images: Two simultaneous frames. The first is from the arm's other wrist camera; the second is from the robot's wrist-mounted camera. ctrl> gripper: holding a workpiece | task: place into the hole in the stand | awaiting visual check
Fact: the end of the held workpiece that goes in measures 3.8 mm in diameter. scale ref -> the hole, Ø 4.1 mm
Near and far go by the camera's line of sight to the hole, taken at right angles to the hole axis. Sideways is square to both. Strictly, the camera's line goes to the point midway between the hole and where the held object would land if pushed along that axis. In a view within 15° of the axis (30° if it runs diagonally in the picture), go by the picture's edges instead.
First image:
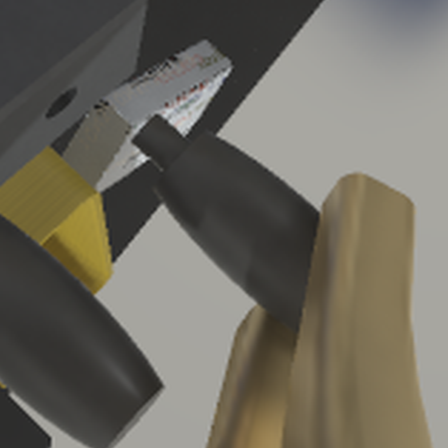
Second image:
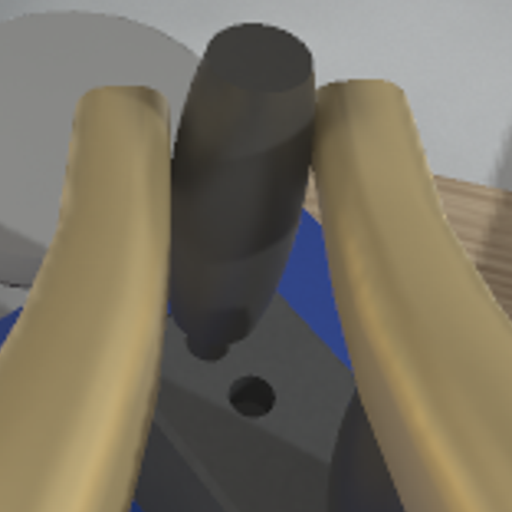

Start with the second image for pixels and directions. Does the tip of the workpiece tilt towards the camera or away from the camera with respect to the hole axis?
towards

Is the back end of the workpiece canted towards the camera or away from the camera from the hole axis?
away

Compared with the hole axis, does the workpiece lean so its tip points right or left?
left
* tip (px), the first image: (144, 127)
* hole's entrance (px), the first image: (61, 103)
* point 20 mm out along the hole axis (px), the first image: (208, 238)
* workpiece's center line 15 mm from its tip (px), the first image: (259, 230)
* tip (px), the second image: (207, 343)
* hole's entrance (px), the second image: (251, 396)
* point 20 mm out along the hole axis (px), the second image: (271, 265)
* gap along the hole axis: 8.3 mm
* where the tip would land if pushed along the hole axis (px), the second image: (203, 394)
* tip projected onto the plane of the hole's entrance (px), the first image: (83, 71)
